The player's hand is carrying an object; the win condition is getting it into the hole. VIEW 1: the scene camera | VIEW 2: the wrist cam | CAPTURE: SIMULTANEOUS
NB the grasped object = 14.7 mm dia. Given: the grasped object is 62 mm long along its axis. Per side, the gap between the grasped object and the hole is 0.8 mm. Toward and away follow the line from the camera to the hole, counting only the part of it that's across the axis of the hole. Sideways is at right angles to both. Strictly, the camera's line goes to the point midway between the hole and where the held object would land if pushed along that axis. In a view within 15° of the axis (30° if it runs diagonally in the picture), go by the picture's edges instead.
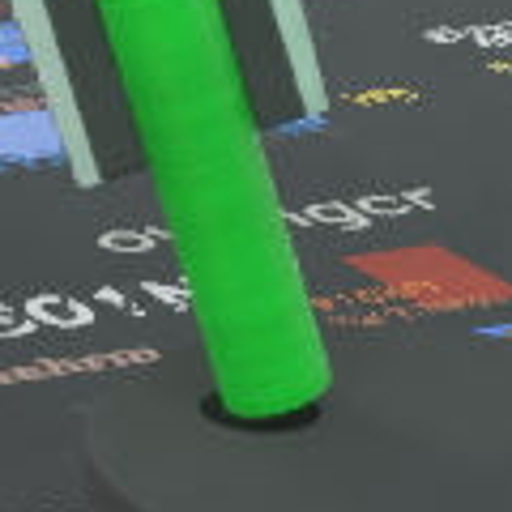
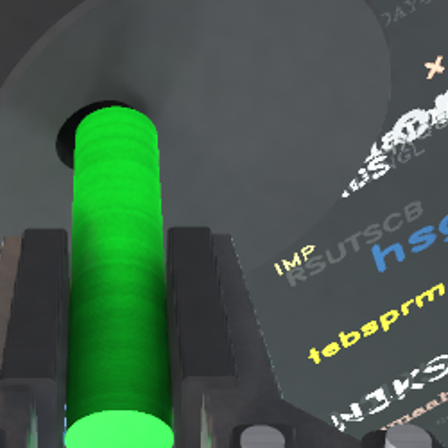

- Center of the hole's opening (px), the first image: (259, 409)
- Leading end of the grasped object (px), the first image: (277, 389)
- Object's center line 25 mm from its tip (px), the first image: (225, 221)
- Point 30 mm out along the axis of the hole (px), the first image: (269, 195)
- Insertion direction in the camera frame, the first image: [-0.02, 0.96, 0.26]
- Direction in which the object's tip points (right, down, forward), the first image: [0.30, 0.91, 0.28]
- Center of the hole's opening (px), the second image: (99, 137)
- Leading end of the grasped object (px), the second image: (116, 138)
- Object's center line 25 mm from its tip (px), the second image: (117, 241)
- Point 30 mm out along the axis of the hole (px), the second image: (158, 252)
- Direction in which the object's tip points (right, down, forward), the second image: [-0.01, -0.70, 0.71]
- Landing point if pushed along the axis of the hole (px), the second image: (111, 130)
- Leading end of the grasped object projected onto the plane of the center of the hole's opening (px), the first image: (276, 406)

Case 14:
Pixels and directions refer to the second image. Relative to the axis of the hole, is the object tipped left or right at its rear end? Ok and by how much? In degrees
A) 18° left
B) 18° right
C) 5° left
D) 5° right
A

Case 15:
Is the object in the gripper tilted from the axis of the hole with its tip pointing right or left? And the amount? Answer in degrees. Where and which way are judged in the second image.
18° right

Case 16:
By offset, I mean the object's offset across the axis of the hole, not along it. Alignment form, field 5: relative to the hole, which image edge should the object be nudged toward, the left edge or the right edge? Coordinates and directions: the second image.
Left edge

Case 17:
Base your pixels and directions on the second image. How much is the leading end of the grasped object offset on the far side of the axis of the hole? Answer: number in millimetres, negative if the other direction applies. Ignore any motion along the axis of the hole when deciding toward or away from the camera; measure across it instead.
-0.1

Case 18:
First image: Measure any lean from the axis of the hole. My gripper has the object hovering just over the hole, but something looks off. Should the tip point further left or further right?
Further left.

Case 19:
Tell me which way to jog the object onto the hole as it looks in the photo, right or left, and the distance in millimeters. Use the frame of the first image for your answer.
Left, 2.3 millimeters

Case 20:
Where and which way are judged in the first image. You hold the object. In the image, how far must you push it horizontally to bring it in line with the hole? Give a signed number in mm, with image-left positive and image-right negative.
+2.3 mm
